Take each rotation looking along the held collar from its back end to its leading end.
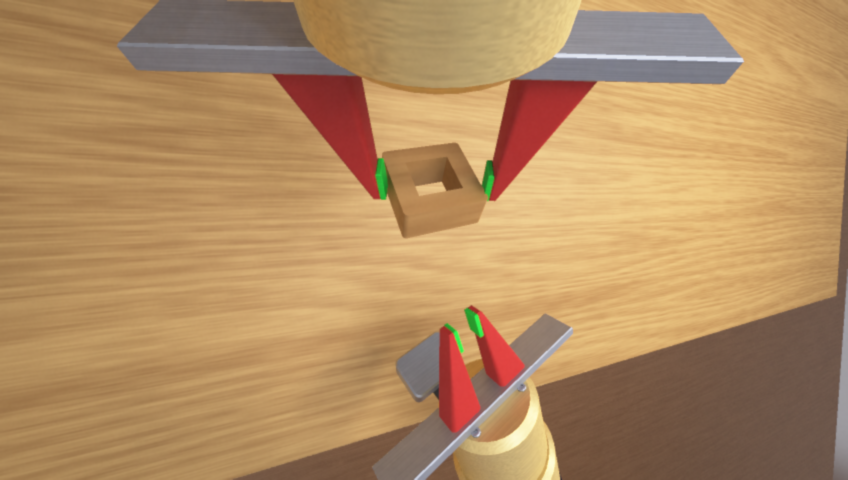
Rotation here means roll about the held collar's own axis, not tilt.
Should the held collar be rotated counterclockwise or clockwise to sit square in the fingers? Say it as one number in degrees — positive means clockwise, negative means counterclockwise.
20
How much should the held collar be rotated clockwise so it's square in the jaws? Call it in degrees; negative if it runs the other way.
20
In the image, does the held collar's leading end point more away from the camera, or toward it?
away
